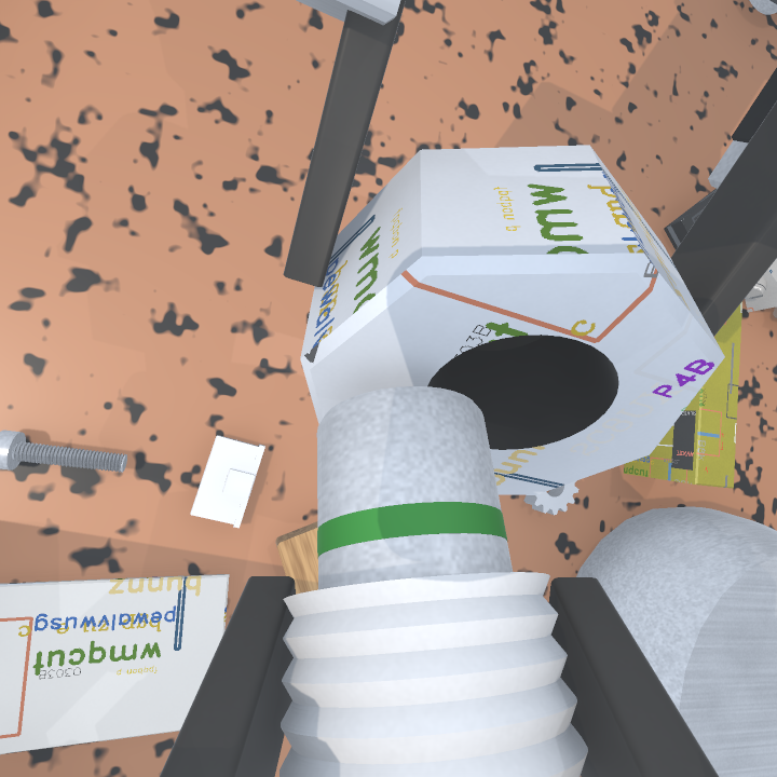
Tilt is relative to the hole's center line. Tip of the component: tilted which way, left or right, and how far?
5° to the left
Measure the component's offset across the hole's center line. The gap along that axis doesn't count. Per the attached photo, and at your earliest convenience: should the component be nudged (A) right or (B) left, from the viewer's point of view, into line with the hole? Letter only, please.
A
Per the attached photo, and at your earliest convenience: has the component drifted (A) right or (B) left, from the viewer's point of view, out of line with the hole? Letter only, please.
B
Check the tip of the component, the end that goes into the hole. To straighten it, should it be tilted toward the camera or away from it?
Away from it
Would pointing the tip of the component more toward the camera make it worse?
Yes
